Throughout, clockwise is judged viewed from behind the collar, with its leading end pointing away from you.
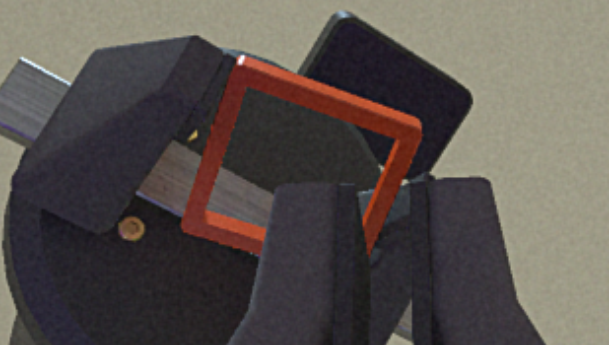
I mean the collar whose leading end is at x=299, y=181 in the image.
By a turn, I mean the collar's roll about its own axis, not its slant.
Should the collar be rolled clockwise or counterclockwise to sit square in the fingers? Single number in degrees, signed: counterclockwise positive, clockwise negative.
13
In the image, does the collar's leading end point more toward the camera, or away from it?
Toward
